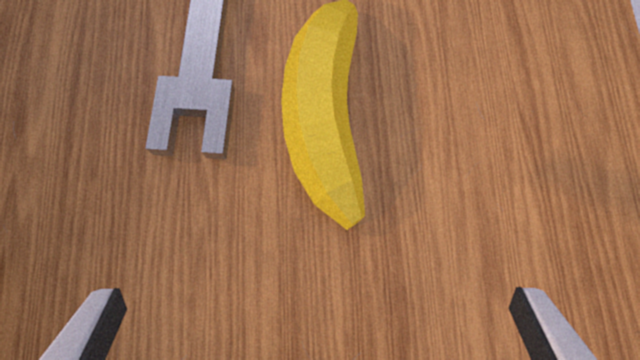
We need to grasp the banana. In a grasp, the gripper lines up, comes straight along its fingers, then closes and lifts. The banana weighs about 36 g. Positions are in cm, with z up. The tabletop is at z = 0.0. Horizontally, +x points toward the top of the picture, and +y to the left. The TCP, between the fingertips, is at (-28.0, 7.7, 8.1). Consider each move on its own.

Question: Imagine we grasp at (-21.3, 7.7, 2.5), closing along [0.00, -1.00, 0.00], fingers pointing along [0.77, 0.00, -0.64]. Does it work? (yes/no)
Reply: no

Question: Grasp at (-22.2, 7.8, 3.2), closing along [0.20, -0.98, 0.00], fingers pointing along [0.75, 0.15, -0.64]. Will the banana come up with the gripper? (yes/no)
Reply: no
